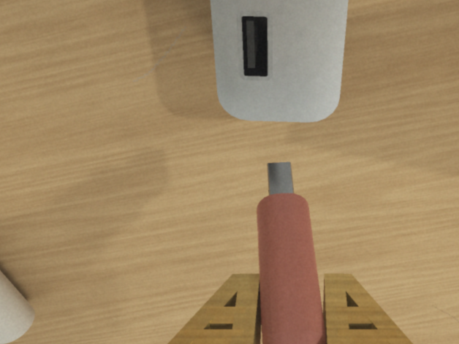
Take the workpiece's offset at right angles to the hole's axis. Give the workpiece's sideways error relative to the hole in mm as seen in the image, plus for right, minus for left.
+7 mm

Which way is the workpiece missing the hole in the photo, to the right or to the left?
It's missing it to the right.

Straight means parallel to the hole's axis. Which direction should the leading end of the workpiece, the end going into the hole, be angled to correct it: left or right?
right

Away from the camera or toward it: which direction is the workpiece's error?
Away from the camera.

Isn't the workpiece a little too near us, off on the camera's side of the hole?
No

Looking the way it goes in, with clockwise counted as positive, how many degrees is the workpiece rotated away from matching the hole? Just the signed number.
-1.9

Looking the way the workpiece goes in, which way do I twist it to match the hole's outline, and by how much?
Clockwise, 1.9°

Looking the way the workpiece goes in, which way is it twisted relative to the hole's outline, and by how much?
Counterclockwise, 1.9°
